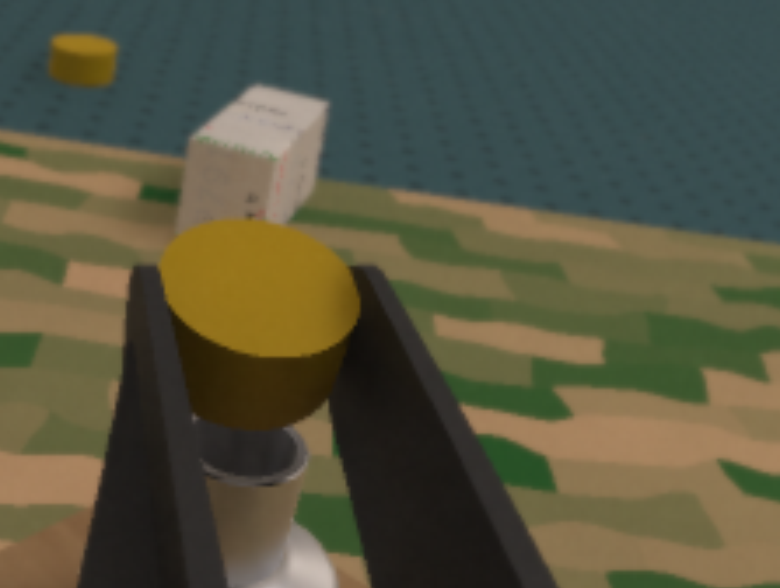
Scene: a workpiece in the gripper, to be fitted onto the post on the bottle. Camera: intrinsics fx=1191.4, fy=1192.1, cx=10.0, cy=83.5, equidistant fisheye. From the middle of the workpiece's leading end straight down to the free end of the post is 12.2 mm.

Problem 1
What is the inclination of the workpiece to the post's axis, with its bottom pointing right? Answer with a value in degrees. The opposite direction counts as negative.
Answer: -3.5
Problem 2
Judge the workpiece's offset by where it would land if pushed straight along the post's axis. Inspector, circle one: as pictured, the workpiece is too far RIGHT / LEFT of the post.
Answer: Left
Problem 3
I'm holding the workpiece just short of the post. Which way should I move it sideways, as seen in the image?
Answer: Right.
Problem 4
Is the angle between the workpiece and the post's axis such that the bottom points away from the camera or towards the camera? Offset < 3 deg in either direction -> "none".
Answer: Away
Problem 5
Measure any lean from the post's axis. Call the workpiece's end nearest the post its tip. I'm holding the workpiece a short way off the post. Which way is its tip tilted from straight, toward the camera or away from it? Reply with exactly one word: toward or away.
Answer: away
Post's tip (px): (242, 443)
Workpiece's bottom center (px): (239, 358)
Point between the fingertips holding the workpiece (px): (239, 307)
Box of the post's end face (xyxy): [174, 404, 309, 485]
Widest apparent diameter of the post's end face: 137 px
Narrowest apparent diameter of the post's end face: 77 px
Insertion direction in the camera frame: [-0.08, 0.94, 0.33]
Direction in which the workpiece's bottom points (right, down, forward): [-0.08, 0.84, 0.54]
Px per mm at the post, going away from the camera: 4.8
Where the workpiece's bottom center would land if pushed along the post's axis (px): (221, 447)
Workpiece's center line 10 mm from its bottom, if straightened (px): (255, 279)
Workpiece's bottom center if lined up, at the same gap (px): (261, 355)
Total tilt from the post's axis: 13.5 deg
